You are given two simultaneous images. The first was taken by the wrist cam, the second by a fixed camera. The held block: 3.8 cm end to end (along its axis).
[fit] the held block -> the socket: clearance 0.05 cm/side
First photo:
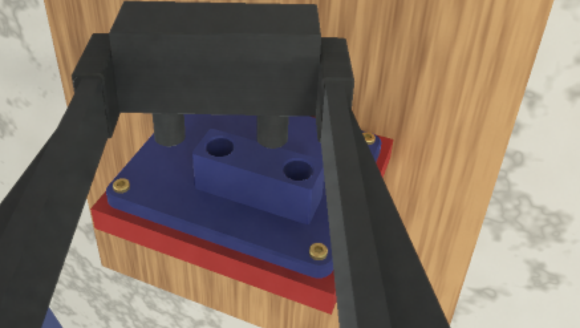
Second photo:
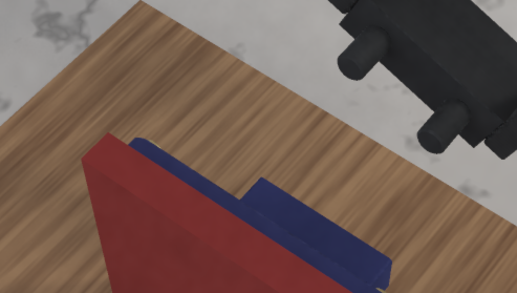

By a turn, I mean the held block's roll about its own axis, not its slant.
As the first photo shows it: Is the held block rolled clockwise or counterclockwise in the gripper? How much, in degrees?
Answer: 0.0°

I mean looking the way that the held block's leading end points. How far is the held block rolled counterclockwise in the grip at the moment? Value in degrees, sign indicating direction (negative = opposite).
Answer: 0.0

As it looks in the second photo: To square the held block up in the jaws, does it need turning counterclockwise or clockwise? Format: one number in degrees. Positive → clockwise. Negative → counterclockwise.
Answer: 0.0
